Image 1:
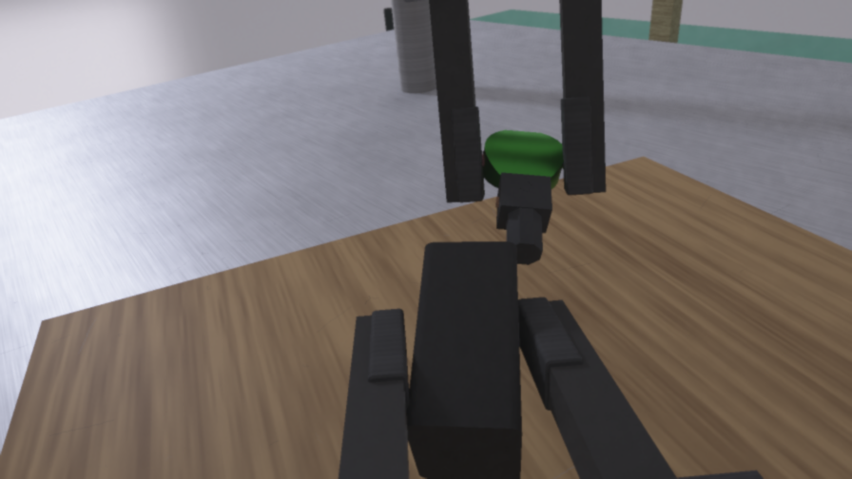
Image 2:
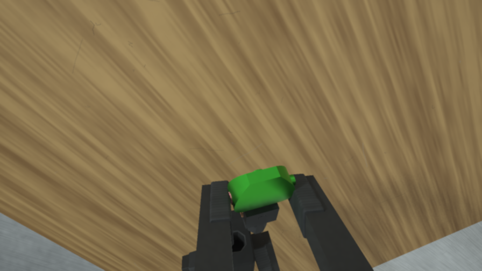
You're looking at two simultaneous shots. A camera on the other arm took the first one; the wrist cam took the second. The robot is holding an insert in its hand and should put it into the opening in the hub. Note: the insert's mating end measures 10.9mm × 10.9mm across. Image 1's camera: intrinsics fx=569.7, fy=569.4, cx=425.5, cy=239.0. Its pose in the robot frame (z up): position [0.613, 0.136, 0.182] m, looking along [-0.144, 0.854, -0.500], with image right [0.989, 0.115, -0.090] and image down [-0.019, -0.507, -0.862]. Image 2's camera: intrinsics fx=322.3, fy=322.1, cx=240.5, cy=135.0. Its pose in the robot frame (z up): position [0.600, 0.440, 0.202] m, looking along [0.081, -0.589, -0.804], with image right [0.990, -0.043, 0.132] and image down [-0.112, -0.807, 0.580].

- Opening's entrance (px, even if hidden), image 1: (482, 269)
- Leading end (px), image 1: (524, 254)
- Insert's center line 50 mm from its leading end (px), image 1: (522, 150)
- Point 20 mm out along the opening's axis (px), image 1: (483, 221)
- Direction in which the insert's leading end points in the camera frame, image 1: [-0.10, 0.75, -0.65]
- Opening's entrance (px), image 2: (235, 241)
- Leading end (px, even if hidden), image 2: (255, 224)
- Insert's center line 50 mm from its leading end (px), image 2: (262, 183)
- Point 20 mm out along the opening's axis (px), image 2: (234, 229)
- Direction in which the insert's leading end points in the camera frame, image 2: [-0.02, 0.58, 0.81]
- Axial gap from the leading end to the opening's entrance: 10 mm
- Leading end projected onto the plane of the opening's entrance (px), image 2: (255, 230)
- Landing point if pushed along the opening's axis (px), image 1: (525, 279)
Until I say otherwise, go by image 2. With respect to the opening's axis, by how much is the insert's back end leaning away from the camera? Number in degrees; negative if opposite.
-1
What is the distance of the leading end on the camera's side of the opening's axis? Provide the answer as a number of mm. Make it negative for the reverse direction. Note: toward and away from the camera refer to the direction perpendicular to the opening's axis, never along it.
-7
